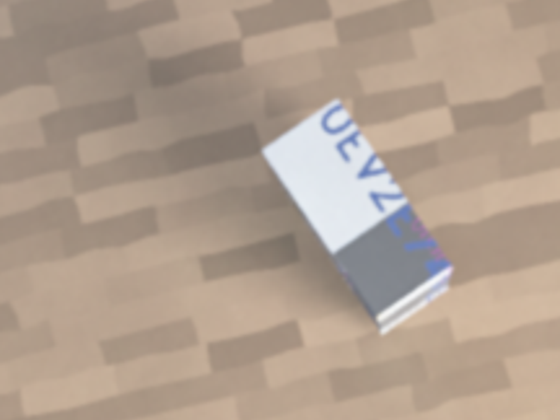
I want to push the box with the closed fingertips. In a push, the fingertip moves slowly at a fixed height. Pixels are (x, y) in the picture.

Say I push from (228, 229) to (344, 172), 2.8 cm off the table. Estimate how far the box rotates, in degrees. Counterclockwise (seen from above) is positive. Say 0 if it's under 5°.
-43
